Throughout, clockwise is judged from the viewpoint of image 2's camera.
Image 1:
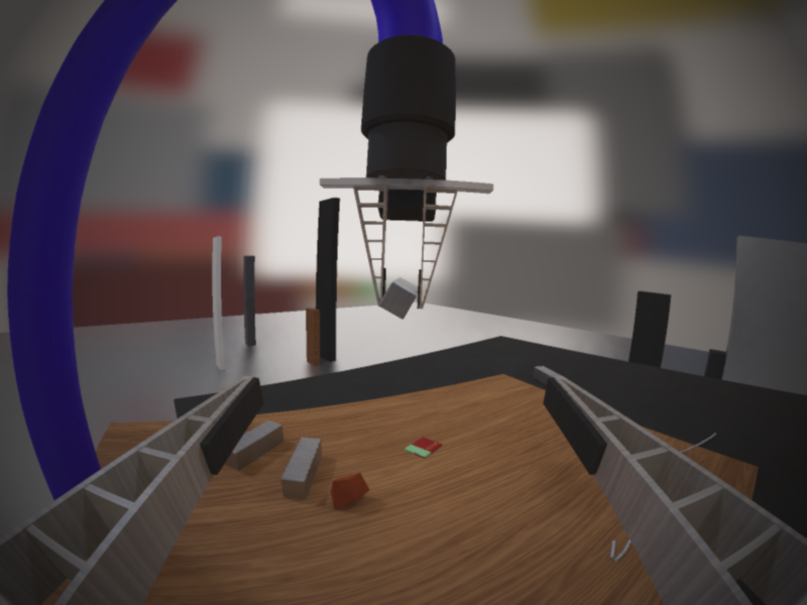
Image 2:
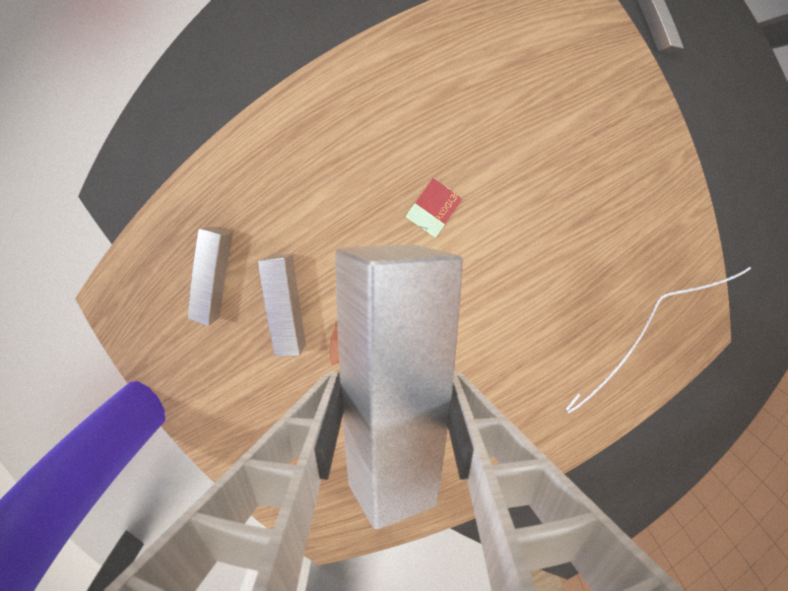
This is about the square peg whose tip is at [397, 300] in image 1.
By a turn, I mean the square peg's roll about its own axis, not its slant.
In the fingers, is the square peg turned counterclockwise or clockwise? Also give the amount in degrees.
27° counterclockwise
